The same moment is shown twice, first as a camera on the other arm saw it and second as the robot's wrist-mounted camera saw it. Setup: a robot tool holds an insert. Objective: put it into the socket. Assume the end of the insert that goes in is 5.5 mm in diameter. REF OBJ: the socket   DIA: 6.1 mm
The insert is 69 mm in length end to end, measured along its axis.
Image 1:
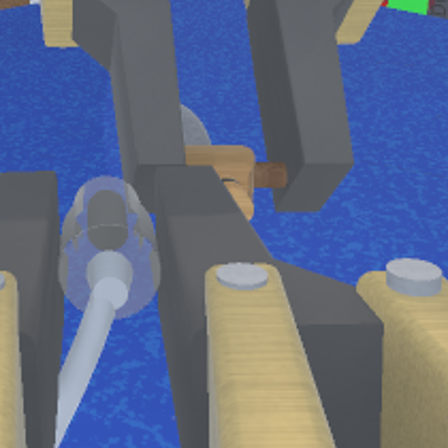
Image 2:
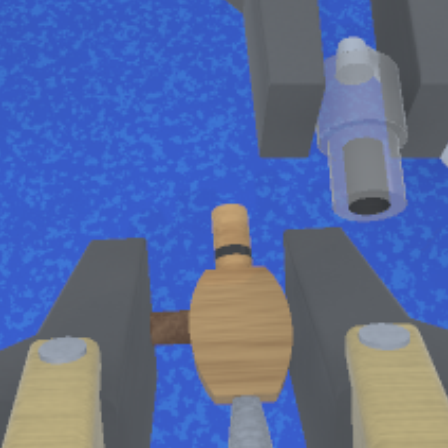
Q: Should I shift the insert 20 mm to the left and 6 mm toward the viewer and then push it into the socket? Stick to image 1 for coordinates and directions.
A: No. Tilt the insert's back end 4 degrees to the right, pivoting on its tip. Then make that move, and guide it straight in.
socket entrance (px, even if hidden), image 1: [106, 207]
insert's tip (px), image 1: [237, 210]
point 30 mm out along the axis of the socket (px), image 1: [104, 152]
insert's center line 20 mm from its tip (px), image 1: [211, 171]
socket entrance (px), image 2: [369, 206]
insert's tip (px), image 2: [229, 211]
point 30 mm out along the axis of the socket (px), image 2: [392, 412]
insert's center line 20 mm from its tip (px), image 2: [240, 340]
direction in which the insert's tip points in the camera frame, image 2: [-0.03, -0.87, 0.50]
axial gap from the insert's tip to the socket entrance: 0 mm
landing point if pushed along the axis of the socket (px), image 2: [229, 209]
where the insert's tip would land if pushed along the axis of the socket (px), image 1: [237, 211]
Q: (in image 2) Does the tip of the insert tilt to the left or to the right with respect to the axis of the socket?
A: left
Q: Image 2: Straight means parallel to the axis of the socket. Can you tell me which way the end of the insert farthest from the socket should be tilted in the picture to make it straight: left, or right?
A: Left
